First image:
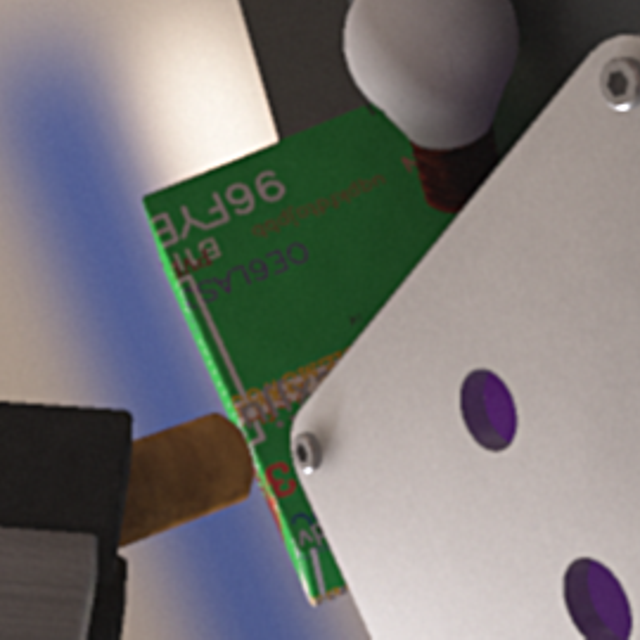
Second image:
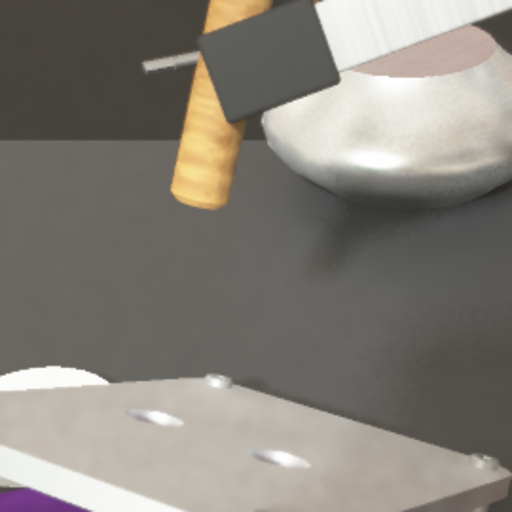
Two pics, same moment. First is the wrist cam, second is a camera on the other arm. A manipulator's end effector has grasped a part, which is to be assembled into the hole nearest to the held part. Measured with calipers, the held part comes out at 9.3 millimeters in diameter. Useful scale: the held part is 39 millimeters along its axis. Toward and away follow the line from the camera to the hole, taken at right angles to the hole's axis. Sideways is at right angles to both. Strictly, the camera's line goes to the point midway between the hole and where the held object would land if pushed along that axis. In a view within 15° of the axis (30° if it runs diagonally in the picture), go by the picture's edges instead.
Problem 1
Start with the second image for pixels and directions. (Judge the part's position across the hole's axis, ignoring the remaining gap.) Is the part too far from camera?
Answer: Yes
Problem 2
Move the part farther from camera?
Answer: No
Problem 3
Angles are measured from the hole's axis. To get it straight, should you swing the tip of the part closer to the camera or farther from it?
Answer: closer
